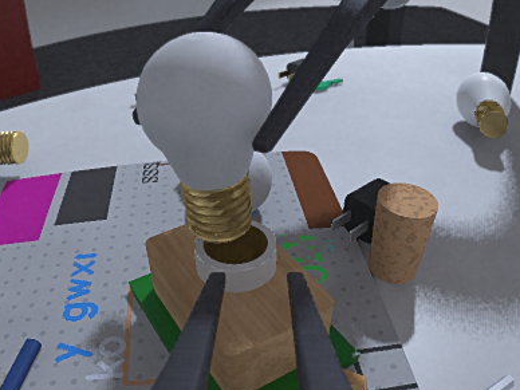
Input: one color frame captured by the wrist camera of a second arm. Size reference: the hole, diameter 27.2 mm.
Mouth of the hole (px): (235, 242)
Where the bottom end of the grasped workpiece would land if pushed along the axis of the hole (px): (222, 247)

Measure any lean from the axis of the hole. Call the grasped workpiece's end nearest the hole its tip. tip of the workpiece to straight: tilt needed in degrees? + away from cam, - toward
-4°

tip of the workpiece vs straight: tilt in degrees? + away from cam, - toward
+4°
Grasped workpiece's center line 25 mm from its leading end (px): (213, 170)
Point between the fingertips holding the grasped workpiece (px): (194, 133)
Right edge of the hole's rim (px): (267, 240)

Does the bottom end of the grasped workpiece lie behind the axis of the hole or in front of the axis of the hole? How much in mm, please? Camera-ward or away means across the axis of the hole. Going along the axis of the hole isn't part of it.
3 mm in front

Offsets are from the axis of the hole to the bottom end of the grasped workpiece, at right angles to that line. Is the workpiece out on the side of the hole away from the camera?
No
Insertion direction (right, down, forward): [-0.01, 0.72, 0.69]
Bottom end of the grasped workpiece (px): (220, 222)

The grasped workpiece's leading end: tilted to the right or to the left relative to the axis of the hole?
Right

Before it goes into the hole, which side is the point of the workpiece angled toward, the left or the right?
It's angled toward the right.
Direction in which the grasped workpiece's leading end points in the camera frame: [0.04, 0.67, 0.74]
